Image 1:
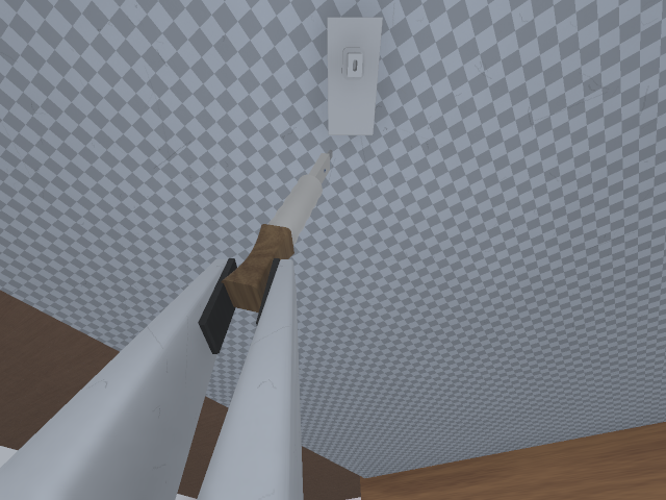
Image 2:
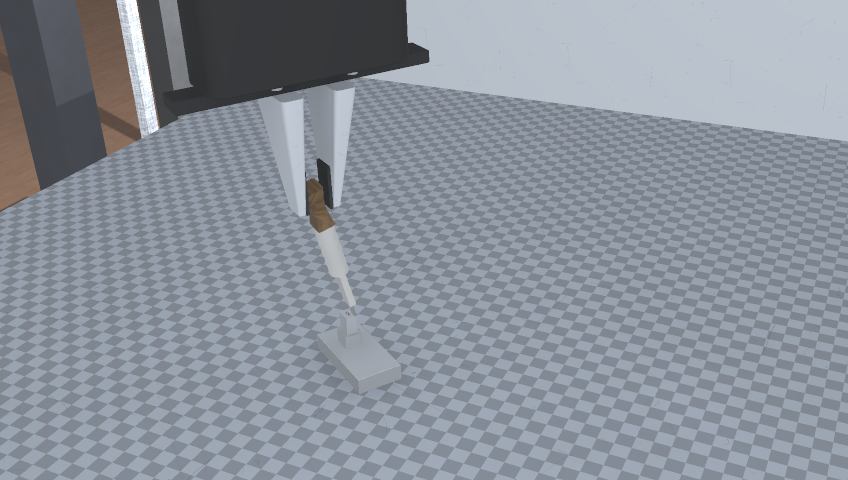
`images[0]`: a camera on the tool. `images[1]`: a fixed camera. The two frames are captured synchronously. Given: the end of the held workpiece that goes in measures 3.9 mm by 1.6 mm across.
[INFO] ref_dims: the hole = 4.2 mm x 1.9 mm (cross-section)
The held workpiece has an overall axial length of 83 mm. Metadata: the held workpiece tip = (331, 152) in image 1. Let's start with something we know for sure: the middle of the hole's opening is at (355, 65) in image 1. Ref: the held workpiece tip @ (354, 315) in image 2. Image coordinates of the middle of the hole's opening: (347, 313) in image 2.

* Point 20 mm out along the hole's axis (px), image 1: (358, 69)
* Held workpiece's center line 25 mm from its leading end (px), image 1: (315, 179)
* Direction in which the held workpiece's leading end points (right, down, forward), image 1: [0.25, -0.67, 0.70]
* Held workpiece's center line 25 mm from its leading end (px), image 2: (342, 279)
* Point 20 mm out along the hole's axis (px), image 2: (345, 281)
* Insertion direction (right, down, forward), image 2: [0.03, 0.88, 0.47]
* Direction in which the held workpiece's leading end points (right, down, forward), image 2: [0.19, 0.74, 0.65]
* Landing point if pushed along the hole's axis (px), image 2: (357, 347)
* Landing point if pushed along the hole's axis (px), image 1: (331, 140)

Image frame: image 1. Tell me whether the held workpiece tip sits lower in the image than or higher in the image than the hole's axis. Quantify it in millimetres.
Lower, 31 mm

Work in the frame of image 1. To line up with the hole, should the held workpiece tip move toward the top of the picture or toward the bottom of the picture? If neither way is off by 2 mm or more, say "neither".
Up

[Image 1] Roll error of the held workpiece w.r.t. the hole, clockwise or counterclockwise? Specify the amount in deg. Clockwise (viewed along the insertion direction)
Unclear from this view: probably between 22° clockwise and 6° counterclockwise. A closer look or another angle would help.

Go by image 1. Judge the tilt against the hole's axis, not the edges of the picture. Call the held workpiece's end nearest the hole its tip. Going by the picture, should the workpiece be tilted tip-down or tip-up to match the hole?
tip-down

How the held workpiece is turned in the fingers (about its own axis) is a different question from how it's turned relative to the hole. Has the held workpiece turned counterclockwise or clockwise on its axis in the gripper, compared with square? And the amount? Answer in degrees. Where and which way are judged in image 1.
Can't tell exactly from this view: probably between 22° clockwise and 6° counterclockwise. A closer look or another angle would help.

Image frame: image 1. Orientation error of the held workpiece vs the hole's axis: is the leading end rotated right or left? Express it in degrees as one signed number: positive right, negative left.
15

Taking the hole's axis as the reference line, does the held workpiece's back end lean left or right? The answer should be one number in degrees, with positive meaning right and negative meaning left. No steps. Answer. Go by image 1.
-15
